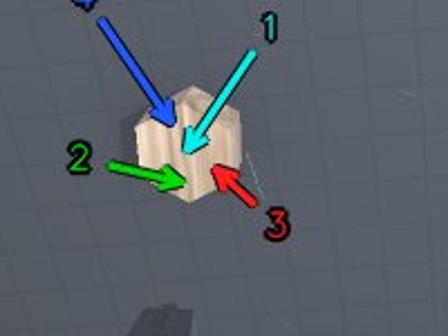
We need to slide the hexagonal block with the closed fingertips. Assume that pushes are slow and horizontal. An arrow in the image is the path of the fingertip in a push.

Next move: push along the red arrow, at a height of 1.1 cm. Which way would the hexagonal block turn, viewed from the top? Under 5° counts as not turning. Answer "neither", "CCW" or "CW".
neither
